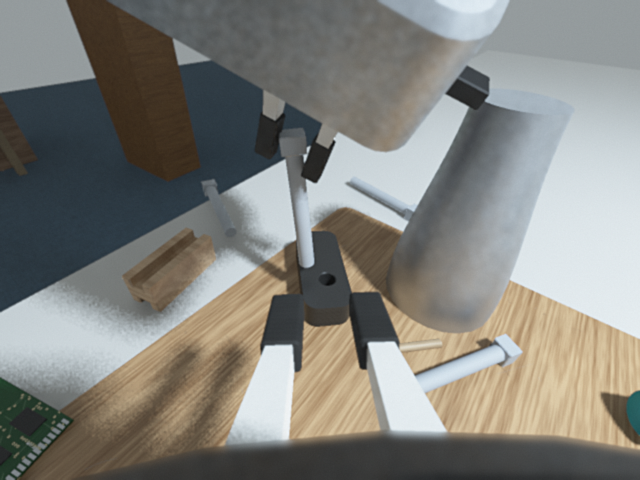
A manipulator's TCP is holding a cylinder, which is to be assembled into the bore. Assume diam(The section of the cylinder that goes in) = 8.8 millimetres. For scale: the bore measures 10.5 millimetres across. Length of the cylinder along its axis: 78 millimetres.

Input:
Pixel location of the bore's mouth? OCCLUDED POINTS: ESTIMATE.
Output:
[327, 278]
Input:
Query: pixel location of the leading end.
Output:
[306, 262]
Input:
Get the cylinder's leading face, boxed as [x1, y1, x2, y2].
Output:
[299, 257, 314, 267]
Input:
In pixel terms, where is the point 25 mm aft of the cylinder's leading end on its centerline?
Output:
[302, 228]
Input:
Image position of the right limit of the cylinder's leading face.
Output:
[314, 262]
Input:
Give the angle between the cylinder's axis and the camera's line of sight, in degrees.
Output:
49
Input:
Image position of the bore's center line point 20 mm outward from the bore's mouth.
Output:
[329, 255]
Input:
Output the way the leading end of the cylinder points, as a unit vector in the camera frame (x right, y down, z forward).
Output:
[0.06, 0.79, 0.61]
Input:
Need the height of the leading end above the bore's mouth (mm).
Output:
10.2
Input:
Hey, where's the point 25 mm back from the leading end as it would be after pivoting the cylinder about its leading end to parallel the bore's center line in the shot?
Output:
[307, 230]
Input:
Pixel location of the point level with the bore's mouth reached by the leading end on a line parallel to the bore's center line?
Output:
[306, 274]
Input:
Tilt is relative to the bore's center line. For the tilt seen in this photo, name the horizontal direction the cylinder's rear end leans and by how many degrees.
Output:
Left, 7°
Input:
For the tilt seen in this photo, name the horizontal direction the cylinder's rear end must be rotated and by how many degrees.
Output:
Right, 7°
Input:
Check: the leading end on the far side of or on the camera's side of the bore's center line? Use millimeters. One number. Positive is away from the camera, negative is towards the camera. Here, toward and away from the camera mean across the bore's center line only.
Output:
2.8
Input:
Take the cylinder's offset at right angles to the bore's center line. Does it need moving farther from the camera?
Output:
No.
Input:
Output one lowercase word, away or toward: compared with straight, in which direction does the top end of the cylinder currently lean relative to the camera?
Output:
away
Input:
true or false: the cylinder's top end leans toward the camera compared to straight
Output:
false
